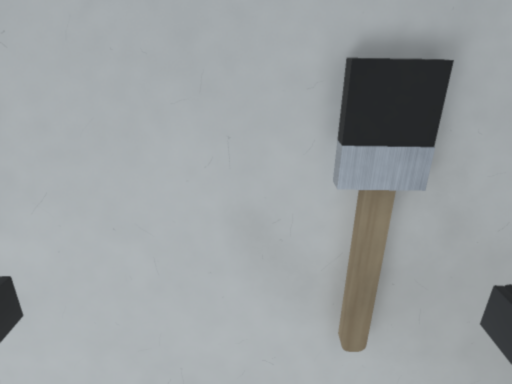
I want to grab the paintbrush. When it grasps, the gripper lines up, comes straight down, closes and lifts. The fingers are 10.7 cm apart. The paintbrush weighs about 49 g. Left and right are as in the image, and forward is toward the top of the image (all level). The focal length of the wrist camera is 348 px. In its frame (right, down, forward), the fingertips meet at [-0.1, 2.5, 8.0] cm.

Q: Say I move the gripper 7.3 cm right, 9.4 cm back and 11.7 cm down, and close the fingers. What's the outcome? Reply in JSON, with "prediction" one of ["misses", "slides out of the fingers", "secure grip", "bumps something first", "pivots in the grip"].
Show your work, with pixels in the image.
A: Open fingertips: [285, 291] and [451, 294]
Their height above the table: 1.9 cm
Way in: clear.
Between the pads: nothing. They close 0.7 cm short of it.
Answer: {"prediction": "misses"}
